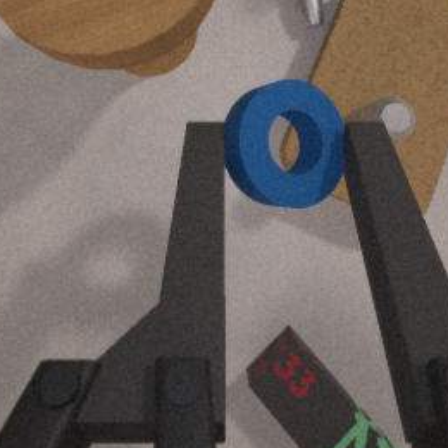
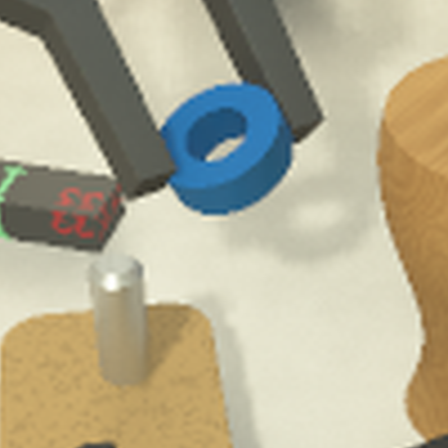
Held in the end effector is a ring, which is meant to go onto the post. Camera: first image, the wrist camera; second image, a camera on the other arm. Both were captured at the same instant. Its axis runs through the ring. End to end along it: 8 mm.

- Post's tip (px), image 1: [396, 117]
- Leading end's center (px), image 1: [274, 144]
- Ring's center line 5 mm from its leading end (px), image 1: [286, 142]
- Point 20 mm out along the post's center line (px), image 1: [433, 107]
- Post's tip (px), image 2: [114, 263]
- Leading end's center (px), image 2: [233, 163]
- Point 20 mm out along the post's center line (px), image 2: [104, 169]
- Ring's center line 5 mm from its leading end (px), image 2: [223, 146]
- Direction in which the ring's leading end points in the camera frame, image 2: [0.34, 0.53, 0.77]
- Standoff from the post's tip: 7.6 mm
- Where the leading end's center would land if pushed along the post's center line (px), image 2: [234, 196]
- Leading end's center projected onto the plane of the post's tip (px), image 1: [270, 145]
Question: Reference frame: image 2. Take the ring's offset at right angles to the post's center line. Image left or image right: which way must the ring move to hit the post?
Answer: Image left
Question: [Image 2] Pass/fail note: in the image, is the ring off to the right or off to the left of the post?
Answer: Off to the right
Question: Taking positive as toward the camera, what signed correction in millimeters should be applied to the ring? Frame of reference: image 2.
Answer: +18.5 mm
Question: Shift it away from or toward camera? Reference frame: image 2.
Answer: Toward
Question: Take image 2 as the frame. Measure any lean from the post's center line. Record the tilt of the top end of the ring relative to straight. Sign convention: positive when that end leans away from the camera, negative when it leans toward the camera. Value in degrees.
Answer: -13°
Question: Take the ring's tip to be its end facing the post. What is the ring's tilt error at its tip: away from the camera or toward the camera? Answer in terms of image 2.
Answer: The tip is off by 13° away from the camera.
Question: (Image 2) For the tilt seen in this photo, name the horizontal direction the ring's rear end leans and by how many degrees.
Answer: Left, 21°
